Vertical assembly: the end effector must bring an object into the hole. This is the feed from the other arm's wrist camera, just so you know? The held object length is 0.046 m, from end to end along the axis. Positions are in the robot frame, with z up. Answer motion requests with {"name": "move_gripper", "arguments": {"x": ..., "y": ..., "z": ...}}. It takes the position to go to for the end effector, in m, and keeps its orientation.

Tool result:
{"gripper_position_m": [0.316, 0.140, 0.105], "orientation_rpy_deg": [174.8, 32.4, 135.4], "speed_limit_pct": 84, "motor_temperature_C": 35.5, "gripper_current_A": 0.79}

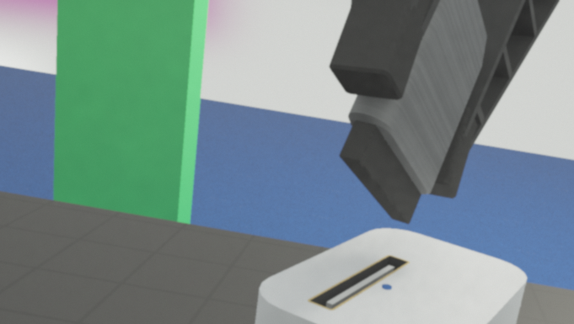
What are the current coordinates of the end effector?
[0.316, 0.140, 0.105]
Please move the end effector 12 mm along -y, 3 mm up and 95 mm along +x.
{"name": "move_gripper", "arguments": {"x": 0.411, "y": 0.128, "z": 0.108}}
